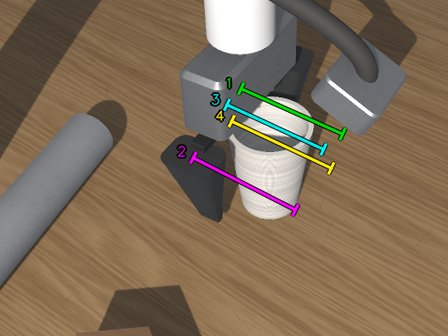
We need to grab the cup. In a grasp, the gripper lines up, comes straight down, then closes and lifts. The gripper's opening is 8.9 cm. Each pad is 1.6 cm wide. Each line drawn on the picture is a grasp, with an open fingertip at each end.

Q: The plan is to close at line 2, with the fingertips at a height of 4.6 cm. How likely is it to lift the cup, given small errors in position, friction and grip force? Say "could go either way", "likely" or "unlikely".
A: unlikely
